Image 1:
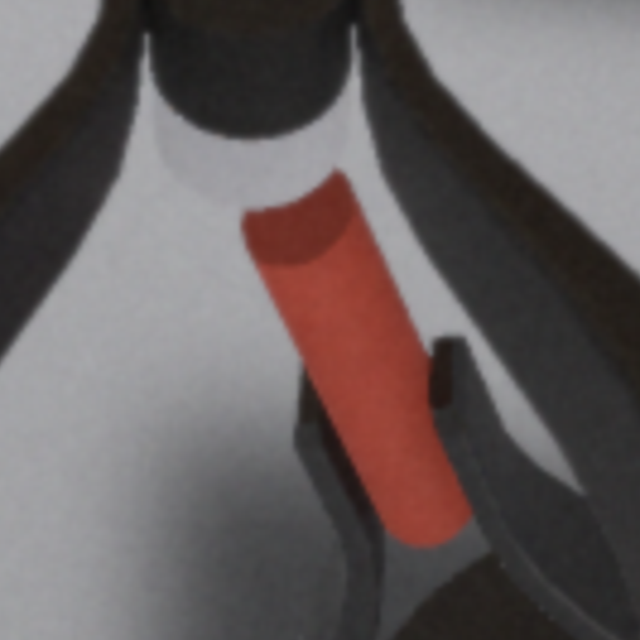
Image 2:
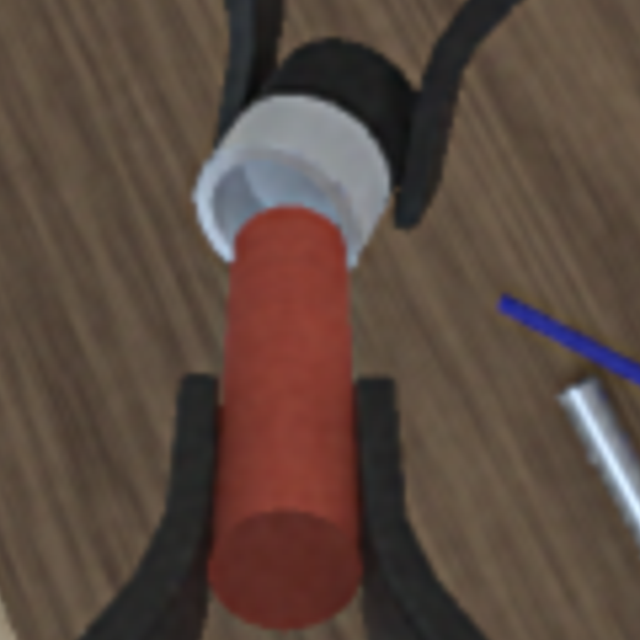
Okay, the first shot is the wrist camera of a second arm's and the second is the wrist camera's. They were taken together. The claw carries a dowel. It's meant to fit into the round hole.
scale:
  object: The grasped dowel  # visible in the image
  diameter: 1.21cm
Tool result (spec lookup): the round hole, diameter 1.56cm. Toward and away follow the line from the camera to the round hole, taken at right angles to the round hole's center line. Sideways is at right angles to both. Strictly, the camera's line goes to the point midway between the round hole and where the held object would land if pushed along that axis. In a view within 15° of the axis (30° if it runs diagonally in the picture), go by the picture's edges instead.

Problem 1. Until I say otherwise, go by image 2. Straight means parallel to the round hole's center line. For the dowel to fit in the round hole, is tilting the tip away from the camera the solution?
No
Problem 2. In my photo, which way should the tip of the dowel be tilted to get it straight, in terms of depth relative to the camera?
Toward the camera
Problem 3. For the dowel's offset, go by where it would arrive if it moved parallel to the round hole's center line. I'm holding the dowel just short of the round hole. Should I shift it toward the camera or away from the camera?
I should shift it away from the camera.
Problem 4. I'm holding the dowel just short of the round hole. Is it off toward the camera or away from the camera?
It's off toward the camera.
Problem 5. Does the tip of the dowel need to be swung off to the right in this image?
Yes.
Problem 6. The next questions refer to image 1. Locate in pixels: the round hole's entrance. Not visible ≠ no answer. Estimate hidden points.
(250, 118)
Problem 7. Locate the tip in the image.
(297, 212)
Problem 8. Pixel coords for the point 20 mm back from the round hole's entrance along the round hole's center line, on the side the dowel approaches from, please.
(250, 241)
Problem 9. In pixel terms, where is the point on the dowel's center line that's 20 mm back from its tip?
(360, 345)
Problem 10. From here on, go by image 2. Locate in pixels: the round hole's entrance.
(275, 220)
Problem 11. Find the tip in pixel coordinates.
(289, 255)
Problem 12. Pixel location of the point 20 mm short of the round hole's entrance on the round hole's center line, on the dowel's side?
(202, 336)
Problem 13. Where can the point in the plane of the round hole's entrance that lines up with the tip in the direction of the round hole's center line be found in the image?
(319, 205)
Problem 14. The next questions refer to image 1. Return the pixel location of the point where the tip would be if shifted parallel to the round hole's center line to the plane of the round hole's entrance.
(299, 153)
